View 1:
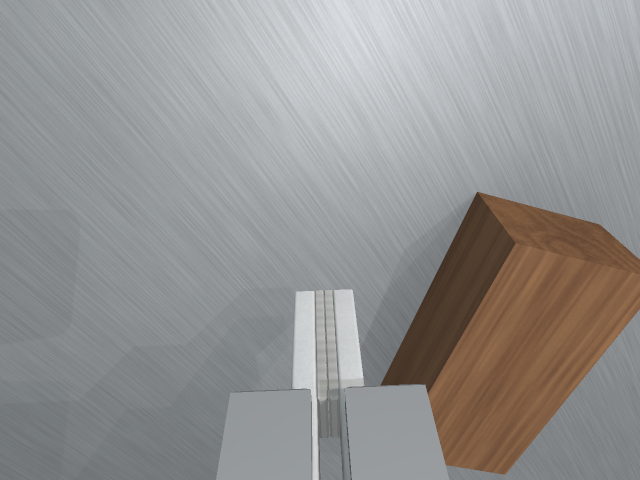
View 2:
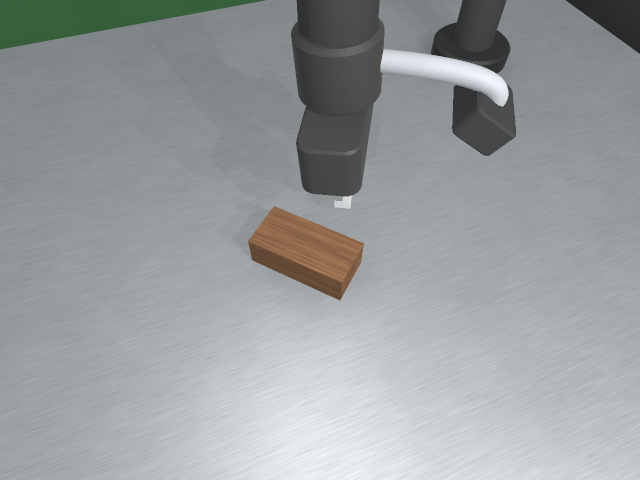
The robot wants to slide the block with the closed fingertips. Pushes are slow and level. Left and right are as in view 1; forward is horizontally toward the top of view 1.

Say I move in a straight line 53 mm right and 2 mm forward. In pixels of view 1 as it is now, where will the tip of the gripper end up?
[522, 301]

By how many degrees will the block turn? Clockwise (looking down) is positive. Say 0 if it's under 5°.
28
